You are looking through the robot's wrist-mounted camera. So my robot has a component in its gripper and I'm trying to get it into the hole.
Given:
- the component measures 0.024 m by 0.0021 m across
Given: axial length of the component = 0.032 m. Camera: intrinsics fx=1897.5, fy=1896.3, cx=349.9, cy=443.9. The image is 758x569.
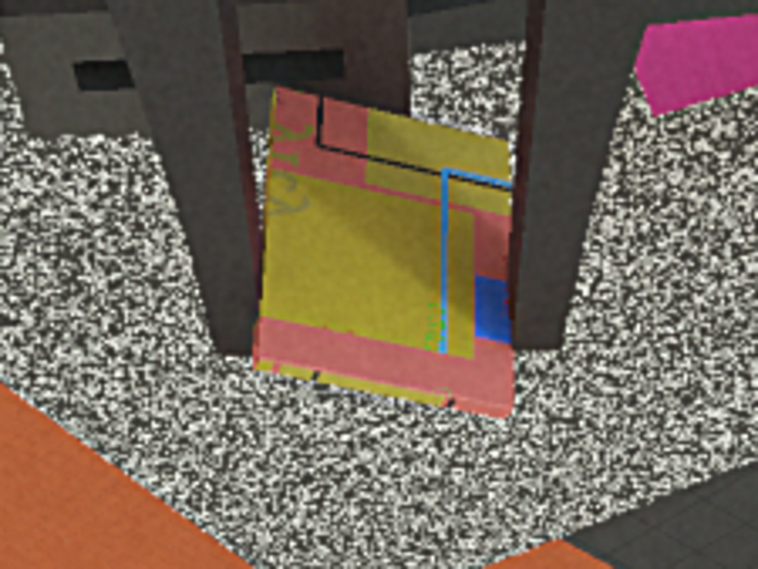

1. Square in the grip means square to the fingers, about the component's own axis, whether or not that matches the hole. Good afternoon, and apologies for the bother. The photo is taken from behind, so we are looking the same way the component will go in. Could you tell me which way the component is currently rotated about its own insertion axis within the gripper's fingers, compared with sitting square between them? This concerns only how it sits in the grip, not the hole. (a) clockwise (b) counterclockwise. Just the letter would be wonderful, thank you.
a

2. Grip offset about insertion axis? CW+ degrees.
+18.9°

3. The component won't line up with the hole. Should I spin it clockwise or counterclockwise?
Spin it 21.0° counterclockwise.

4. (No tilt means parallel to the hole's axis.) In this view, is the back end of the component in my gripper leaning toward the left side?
Yes

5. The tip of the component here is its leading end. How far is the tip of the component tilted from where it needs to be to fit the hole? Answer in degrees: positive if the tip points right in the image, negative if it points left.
+1.9°

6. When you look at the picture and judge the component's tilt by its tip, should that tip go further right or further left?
The tip should go further left.

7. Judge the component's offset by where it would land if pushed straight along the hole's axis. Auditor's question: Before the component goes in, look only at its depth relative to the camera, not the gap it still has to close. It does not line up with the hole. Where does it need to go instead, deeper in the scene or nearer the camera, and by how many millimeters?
Nearer the camera, 5.7 mm

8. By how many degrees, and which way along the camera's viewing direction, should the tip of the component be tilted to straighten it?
2.1° away from the camera

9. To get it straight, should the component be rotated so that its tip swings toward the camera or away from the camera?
Away from the camera

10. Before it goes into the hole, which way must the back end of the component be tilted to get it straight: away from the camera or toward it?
The back end must be tilted 2.1° toward the camera.

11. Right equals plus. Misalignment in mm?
17.7 mm
